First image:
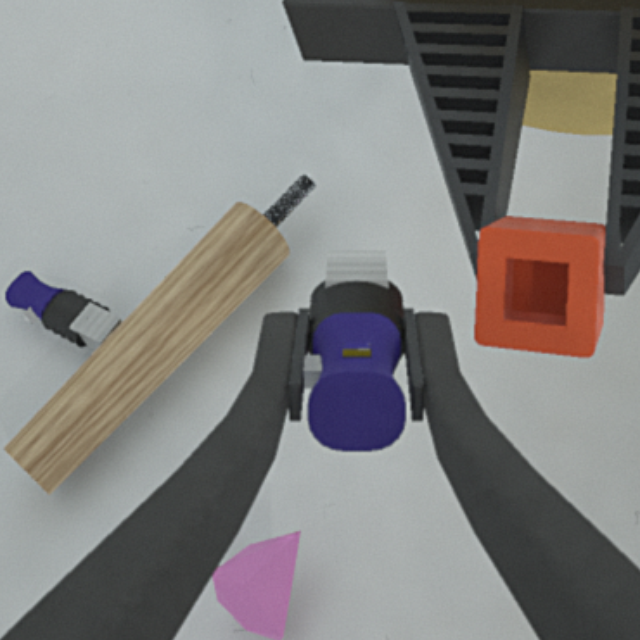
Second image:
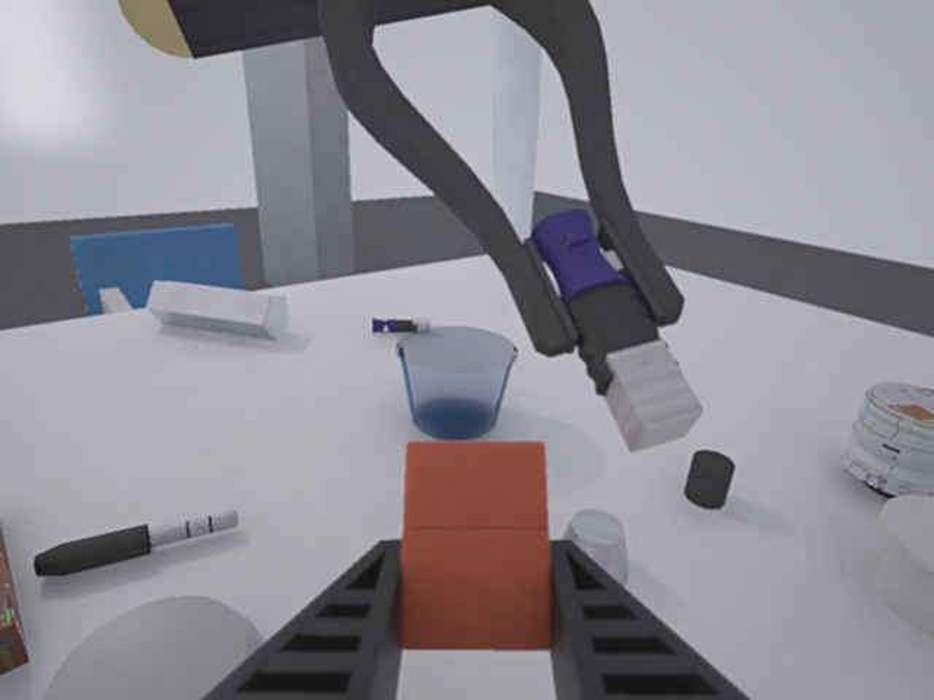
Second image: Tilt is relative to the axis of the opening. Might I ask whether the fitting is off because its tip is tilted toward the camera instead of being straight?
Yes
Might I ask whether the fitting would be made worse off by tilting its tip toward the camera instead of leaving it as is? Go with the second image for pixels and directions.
Yes
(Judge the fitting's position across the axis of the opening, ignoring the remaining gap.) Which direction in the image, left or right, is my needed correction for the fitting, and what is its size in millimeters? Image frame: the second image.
Left, 27.0 mm
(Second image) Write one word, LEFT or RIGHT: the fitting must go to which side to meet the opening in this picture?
LEFT
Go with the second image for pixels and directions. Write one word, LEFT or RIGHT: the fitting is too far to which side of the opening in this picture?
RIGHT
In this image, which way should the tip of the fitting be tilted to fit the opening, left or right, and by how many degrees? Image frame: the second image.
Left, 18.9 degrees
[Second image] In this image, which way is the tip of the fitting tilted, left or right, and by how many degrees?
Right, 18.9 degrees
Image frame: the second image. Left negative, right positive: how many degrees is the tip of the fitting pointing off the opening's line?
18.9°
